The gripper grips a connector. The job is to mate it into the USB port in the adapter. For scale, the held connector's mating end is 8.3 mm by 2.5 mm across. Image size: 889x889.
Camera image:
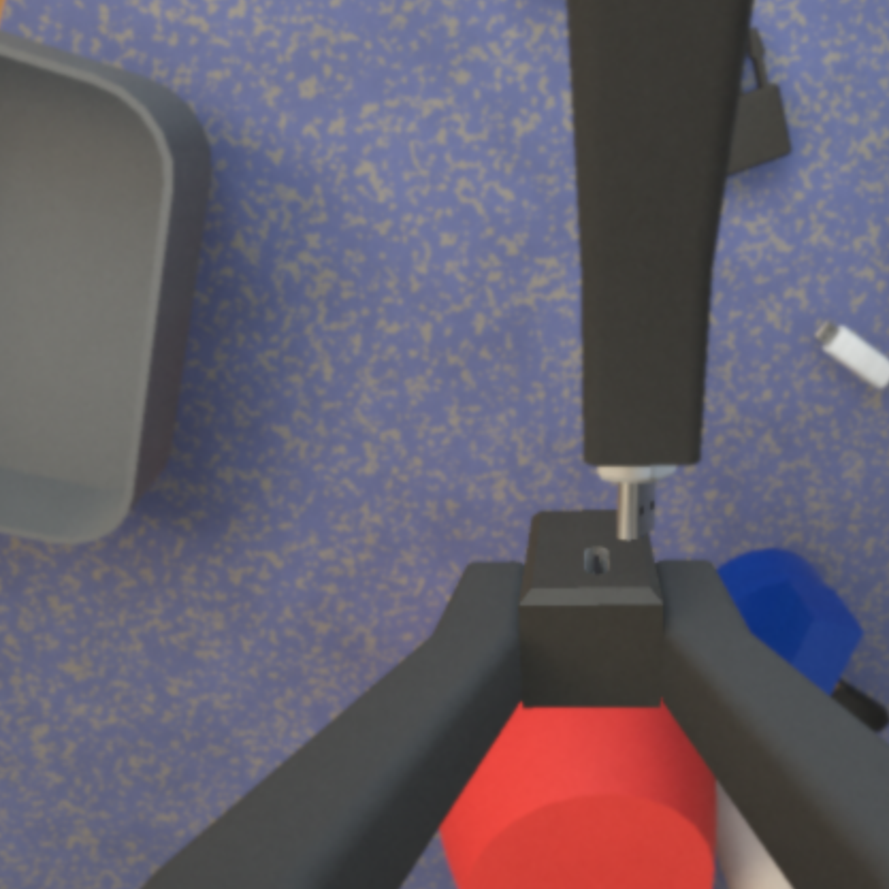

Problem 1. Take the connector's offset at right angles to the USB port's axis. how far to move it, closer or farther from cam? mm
farther, 10.3 mm

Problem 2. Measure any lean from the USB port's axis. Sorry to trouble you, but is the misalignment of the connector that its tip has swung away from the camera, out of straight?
No

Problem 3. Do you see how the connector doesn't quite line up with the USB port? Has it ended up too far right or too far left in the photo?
It's ended up too far right.

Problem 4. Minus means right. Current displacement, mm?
-4.9 mm

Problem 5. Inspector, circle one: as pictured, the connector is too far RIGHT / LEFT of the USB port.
Right
